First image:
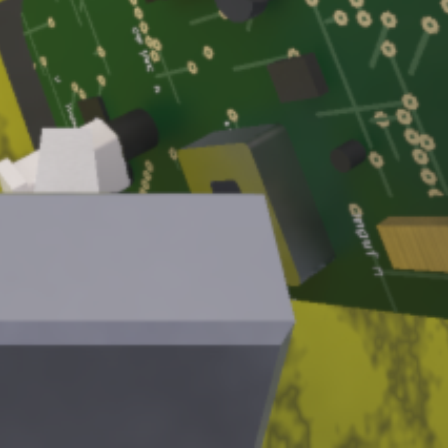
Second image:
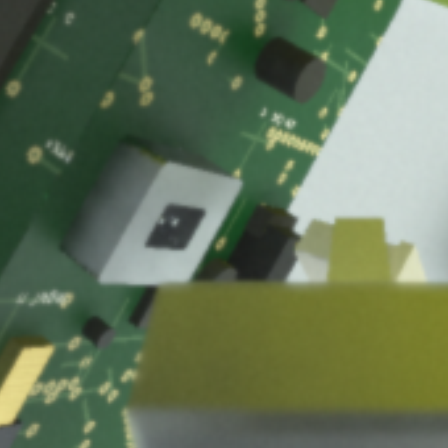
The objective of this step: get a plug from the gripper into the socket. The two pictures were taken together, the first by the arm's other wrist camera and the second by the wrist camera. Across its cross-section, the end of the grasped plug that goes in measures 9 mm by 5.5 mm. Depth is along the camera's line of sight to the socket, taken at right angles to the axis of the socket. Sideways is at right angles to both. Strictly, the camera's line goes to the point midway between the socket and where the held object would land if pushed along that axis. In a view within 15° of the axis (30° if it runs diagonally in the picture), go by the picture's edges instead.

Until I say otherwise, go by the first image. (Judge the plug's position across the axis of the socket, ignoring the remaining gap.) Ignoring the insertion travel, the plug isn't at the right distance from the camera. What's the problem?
It's too far from the camera.
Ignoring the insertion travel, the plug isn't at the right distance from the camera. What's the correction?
Bring it closer to the camera.
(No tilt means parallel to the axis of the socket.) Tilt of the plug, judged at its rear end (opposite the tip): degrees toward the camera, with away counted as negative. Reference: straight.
-14°
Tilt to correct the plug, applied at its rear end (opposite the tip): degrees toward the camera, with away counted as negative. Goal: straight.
14°
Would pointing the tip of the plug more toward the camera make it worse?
Yes
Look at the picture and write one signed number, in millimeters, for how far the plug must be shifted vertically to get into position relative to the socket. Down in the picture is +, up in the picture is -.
+14.8 mm
